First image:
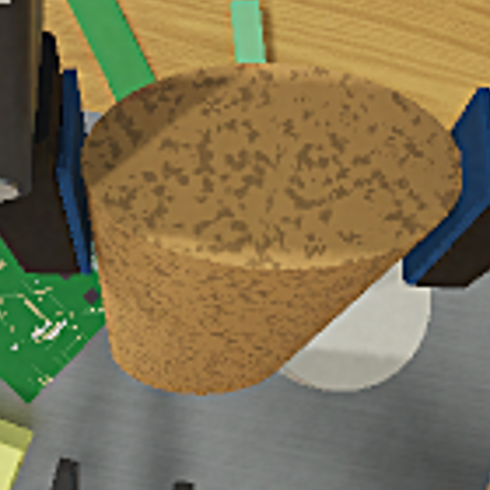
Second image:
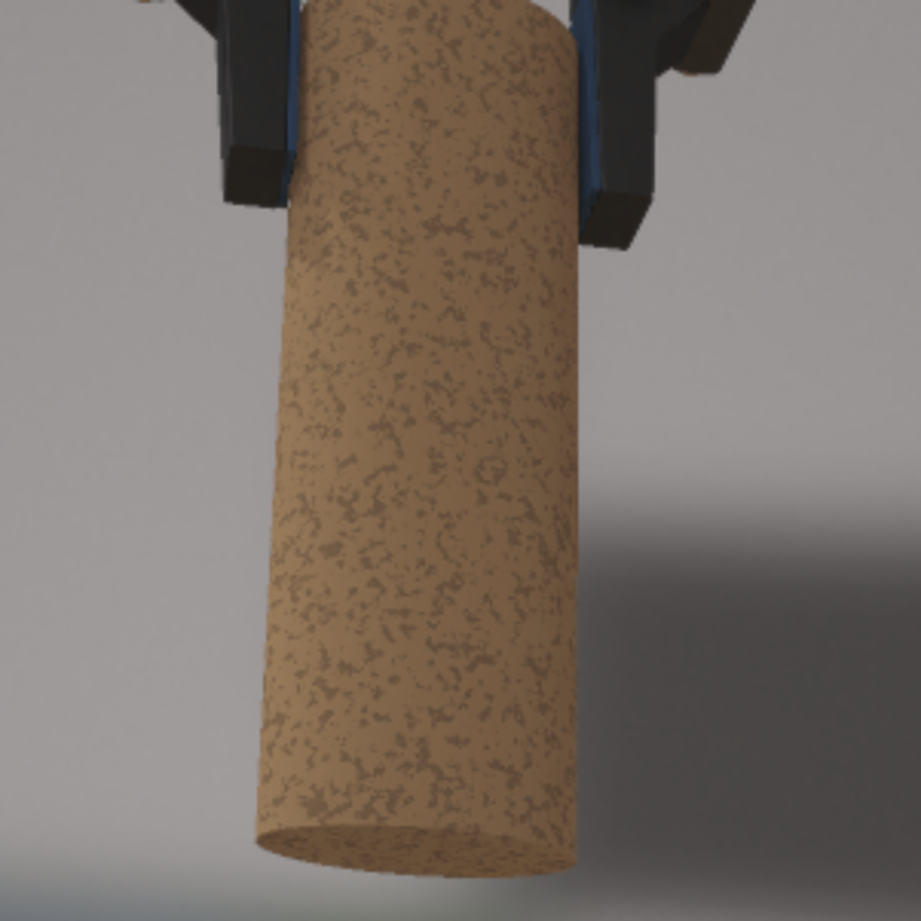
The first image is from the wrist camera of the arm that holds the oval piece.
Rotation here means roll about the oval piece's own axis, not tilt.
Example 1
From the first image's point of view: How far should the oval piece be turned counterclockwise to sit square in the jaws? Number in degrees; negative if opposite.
-2
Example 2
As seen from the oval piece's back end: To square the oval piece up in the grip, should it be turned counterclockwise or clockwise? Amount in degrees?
2 degrees clockwise
